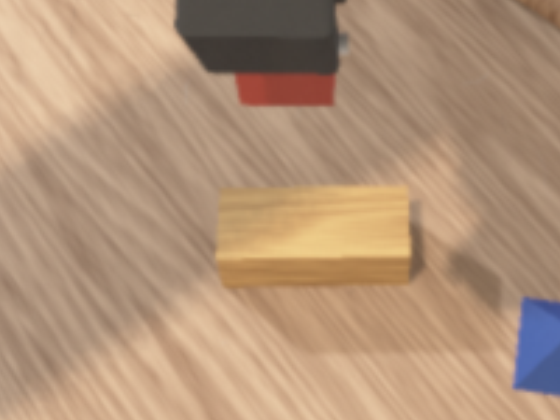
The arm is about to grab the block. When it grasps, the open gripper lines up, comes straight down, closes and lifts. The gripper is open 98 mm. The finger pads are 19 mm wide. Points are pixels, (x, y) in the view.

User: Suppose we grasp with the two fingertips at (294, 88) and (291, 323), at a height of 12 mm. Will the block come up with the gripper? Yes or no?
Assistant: Yes
